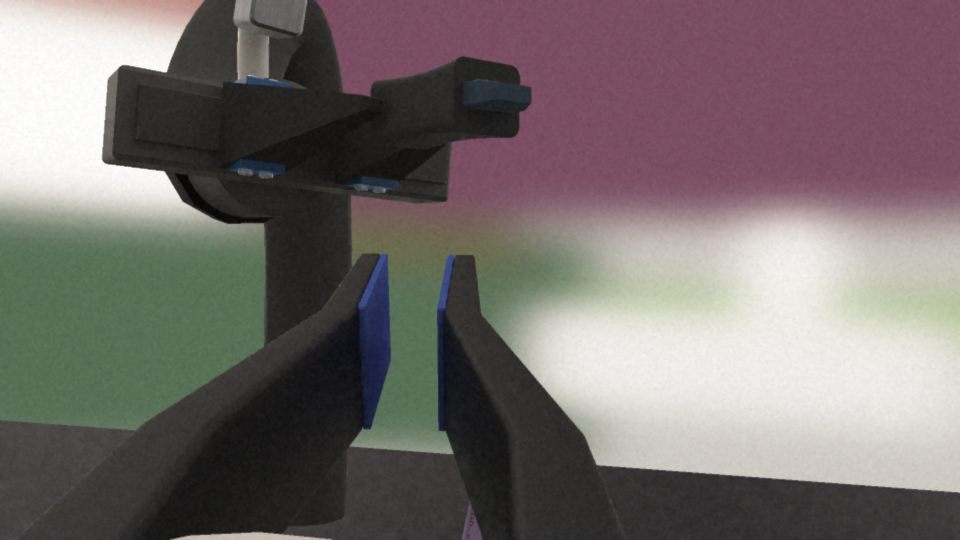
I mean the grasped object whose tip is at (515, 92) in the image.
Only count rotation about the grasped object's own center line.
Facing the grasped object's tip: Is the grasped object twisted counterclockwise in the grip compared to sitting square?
yes
